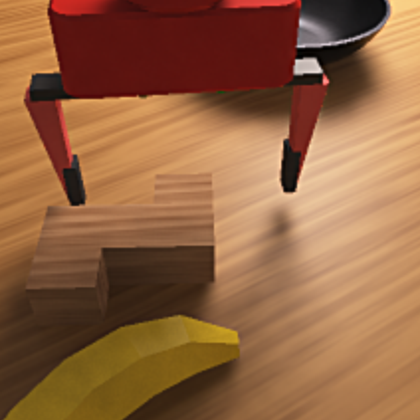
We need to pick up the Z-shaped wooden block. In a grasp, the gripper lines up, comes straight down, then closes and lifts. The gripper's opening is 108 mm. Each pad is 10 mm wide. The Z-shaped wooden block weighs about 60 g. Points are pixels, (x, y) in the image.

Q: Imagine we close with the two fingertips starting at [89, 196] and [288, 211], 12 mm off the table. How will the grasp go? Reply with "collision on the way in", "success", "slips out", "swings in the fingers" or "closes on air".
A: success
